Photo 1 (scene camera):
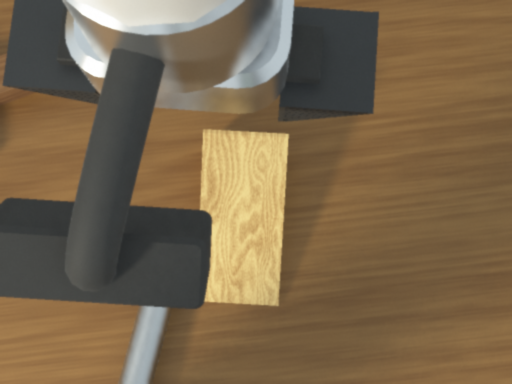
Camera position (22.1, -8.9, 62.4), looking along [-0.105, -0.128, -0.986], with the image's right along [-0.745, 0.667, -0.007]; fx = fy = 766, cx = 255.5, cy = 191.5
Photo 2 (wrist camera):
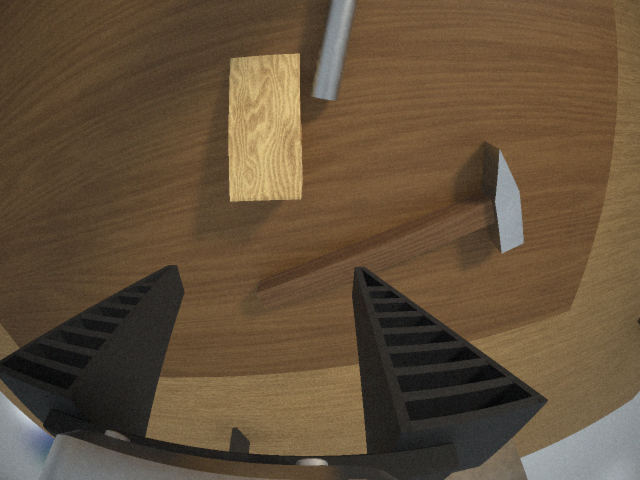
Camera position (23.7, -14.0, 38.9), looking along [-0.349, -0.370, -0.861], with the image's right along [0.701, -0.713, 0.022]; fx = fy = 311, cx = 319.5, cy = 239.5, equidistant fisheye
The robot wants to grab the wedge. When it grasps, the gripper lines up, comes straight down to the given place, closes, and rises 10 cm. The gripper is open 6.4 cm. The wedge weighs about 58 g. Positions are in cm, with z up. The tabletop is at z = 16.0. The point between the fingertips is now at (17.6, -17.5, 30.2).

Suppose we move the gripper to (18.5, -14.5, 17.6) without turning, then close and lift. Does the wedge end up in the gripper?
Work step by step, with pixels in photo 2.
Open fingertips: (220, 135) and (311, 133)
Their height above the table: 1.6 cm
Way in: clear.
The fingers overlap it by 1.0 cm from their tips.
Width at the pads: 4.8 cm
Once gripped, the pads press on it head-on.
Weight: about 58 g
Center of mass: (266, 142), 0.7 cm horizontally from the middle of where it's gripped
The pads can hold that.
Answer: Yes

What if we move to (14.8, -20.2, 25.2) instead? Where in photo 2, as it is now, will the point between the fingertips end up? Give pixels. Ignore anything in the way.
(281, 282)

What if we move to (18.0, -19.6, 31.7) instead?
(314, 335)
